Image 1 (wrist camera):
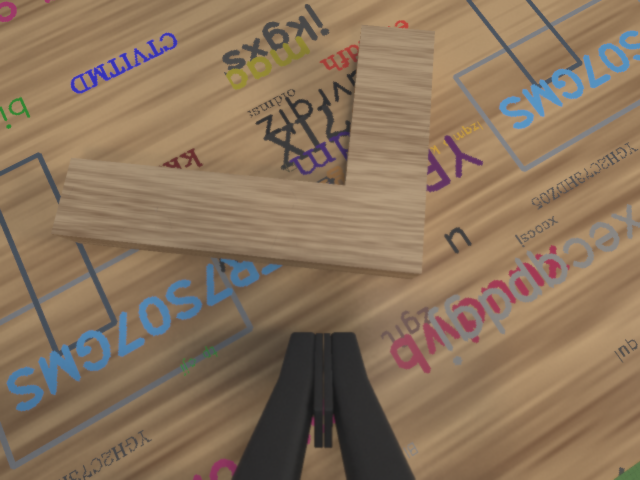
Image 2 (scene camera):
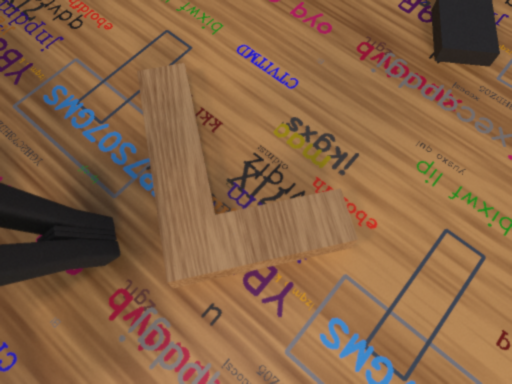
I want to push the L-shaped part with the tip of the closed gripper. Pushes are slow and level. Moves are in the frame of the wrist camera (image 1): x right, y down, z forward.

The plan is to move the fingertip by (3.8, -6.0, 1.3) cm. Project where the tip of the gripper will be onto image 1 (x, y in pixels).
(424, 180)

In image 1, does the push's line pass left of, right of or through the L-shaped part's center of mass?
Right of it

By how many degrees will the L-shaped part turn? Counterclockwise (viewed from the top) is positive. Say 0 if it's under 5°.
28

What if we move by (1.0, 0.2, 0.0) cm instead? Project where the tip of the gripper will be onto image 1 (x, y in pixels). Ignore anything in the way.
(352, 354)

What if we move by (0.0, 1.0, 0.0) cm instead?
(323, 376)
